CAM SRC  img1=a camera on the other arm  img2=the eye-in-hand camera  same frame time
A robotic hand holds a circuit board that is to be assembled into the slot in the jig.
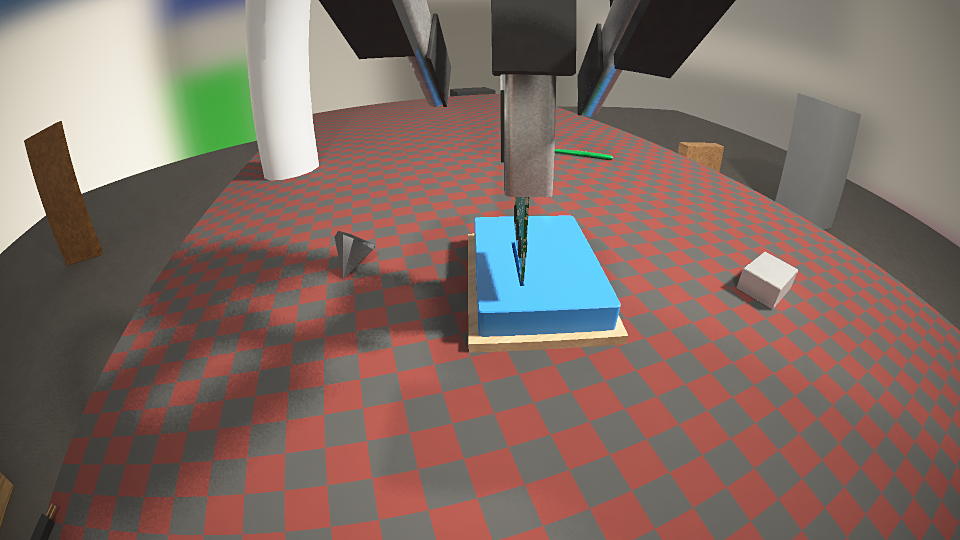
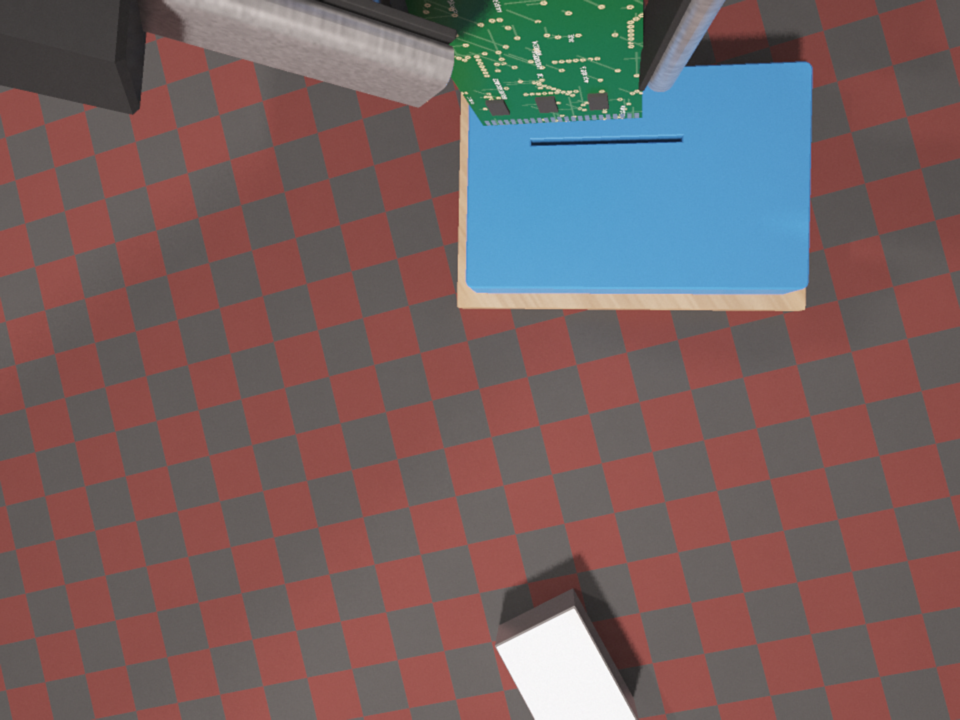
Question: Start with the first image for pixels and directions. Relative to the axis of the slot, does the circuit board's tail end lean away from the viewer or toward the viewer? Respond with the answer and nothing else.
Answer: Toward

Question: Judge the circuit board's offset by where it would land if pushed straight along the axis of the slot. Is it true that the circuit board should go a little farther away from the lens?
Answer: Yes

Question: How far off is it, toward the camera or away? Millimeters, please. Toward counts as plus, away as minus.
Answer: +14.7 mm
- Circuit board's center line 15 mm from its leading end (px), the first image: [519, 226]
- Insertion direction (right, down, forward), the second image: [0.12, 0.00, 0.99]

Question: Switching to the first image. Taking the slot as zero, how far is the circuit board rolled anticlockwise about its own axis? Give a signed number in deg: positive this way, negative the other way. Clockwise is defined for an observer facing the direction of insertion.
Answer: -2

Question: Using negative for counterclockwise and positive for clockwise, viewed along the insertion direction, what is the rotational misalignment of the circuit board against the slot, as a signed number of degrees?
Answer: +2°
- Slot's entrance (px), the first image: [516, 261]
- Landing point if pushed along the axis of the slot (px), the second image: [559, 137]

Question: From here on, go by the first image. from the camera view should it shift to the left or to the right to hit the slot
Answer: to the left

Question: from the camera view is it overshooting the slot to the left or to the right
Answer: to the right
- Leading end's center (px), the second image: [560, 119]
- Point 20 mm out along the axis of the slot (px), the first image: [517, 229]
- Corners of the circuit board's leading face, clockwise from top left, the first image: [514, 225], [516, 225], [524, 281], [520, 281]

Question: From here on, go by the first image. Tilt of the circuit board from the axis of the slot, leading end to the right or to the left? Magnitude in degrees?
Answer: 1 deg left
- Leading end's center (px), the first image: [518, 250]
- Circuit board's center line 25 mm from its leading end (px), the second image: [547, 82]
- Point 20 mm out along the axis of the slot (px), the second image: [611, 115]
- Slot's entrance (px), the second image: [605, 140]
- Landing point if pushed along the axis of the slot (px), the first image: [517, 275]
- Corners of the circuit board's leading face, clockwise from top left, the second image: [484, 121], [640, 112], [640, 118], [484, 126]
